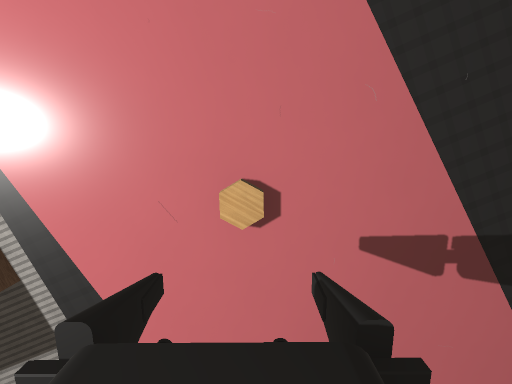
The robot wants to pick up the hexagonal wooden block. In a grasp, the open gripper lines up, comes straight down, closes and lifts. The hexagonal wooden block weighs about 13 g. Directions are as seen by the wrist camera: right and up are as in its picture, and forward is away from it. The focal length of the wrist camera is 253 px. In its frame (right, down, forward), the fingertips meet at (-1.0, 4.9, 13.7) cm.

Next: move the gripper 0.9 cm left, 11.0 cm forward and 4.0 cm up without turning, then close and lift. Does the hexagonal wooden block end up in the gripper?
Yes
